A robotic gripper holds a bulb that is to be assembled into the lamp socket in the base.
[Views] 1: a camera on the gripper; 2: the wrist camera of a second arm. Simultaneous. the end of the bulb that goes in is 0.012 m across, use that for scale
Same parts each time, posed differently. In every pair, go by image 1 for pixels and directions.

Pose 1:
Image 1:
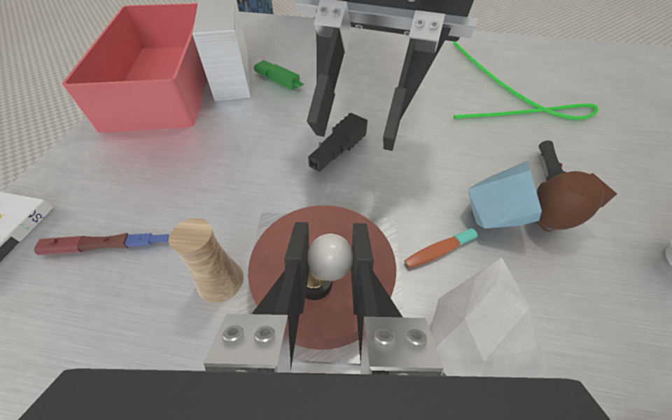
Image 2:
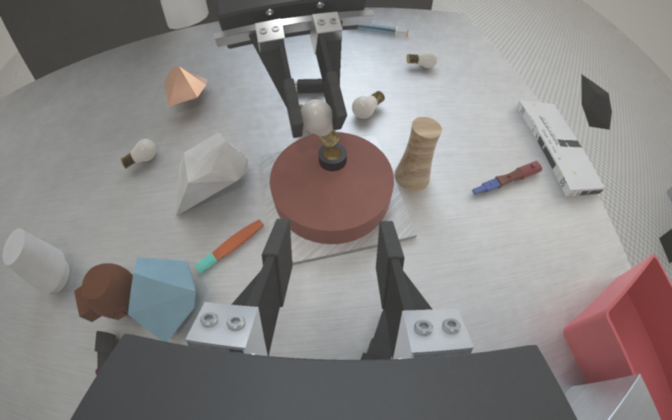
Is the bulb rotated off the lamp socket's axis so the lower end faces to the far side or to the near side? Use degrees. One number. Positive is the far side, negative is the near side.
6.8
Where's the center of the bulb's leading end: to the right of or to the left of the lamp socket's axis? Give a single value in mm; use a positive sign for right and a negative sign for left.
-0.7
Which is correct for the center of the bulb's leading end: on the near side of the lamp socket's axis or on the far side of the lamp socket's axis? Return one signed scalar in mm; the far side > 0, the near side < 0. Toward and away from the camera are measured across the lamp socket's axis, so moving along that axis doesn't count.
-4.0
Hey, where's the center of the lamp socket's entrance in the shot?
(314, 276)
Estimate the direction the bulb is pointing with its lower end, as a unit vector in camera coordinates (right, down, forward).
[-0.37, 0.52, 0.77]

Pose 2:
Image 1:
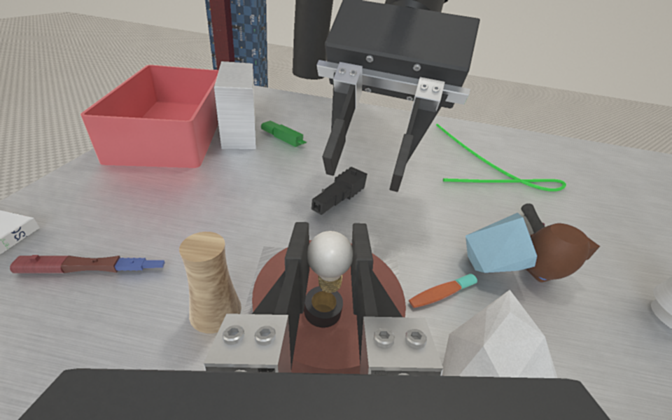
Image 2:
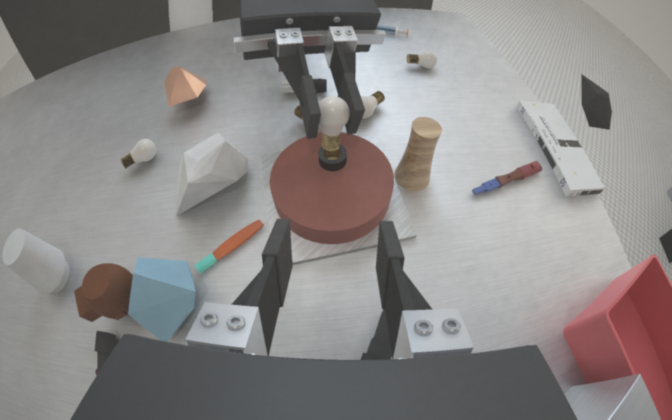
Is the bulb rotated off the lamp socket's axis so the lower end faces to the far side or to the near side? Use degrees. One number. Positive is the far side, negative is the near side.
10.2
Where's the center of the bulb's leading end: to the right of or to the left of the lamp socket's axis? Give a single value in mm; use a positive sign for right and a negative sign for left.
1.6
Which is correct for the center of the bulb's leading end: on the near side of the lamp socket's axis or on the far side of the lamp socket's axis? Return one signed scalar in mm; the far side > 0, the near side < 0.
3.7
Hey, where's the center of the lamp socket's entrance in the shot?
(324, 301)
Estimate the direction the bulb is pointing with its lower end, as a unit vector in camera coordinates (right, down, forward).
[-0.01, 0.68, 0.73]

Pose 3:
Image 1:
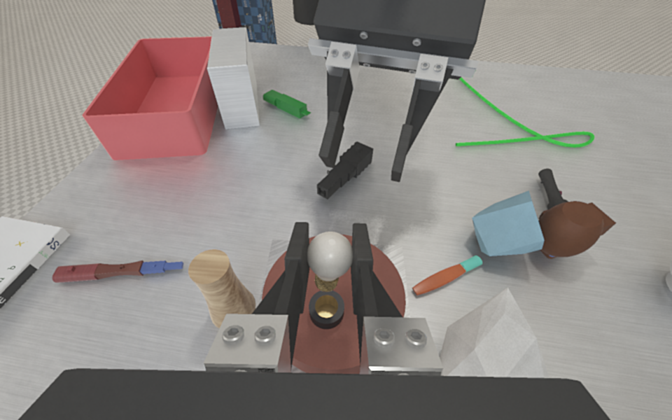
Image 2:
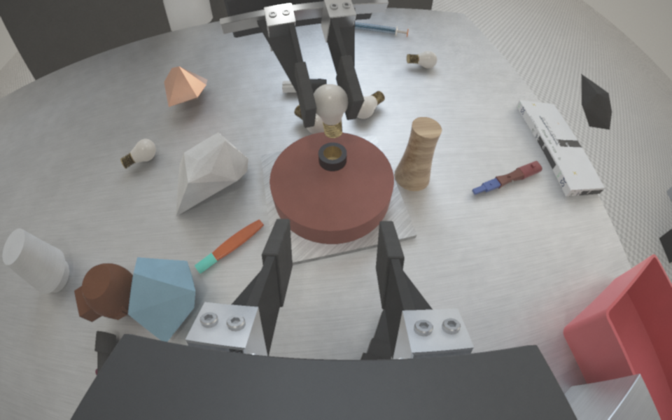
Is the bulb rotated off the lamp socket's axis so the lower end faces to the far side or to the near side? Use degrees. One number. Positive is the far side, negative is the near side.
0.3
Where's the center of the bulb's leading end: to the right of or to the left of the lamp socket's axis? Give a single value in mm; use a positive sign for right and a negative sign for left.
0.1
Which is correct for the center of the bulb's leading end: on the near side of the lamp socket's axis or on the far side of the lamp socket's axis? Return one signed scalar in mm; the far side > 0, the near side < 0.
3.0
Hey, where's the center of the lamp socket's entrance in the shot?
(326, 305)
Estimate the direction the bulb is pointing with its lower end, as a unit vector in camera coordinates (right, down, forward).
[-0.09, 0.65, 0.76]

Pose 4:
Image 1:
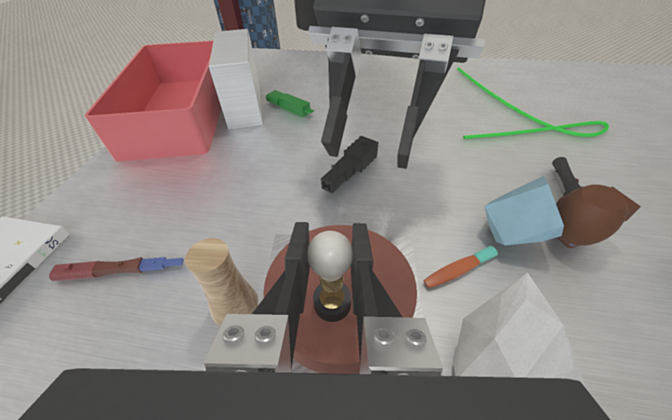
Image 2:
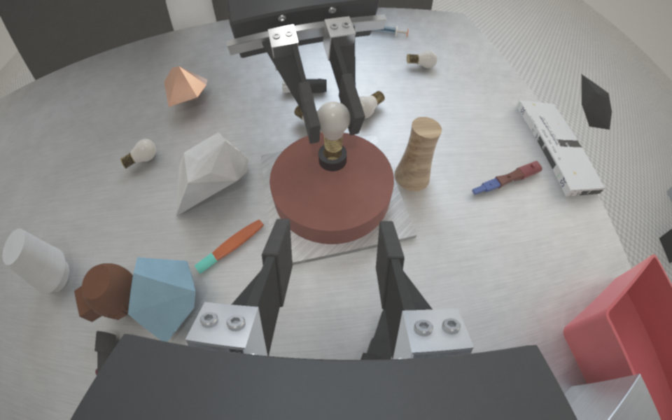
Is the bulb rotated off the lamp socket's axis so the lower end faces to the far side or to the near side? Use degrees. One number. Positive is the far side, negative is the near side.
0.0
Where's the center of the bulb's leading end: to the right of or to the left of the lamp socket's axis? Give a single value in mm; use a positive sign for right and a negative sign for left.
0.3
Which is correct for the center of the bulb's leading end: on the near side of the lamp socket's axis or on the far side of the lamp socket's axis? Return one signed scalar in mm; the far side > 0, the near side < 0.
2.8
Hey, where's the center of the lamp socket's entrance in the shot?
(332, 296)
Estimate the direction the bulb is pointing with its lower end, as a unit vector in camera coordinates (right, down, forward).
[0.02, 0.68, 0.73]

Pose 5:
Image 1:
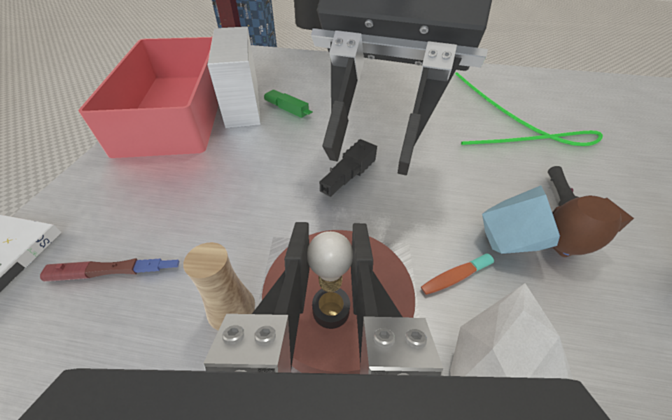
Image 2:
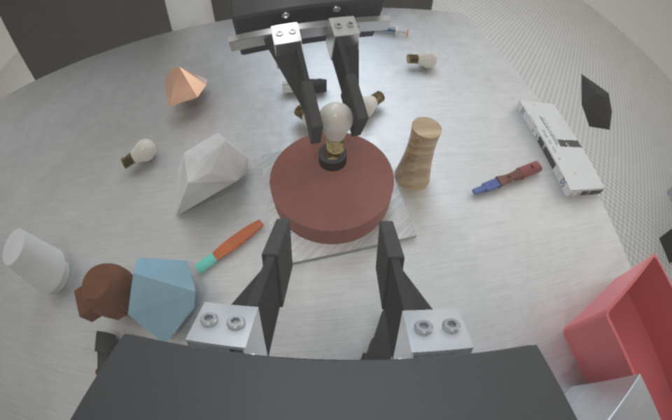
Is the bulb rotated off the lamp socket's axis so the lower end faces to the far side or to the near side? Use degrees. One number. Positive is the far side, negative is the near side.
1.3
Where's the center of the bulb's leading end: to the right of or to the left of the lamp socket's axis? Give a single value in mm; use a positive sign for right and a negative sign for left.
-0.4
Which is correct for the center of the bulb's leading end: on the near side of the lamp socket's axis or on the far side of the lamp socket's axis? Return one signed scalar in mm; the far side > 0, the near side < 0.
6.2
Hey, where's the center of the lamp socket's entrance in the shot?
(331, 303)
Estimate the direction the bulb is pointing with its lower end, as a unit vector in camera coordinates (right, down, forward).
[0.00, 0.66, 0.75]
